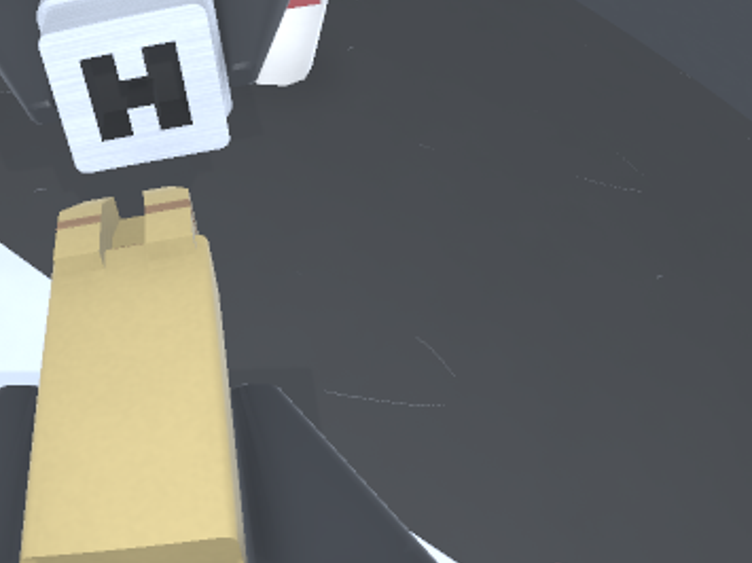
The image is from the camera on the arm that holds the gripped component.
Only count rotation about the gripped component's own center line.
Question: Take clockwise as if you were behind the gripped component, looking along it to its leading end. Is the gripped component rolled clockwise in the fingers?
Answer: No

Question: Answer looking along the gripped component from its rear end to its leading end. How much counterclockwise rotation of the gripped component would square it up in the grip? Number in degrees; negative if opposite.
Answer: -12

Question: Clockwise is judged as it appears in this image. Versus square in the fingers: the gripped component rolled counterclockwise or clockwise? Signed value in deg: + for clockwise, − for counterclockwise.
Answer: -12

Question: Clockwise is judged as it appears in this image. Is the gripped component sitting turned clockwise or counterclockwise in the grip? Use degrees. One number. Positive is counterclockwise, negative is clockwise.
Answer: +12

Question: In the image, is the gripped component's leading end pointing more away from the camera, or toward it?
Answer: Away
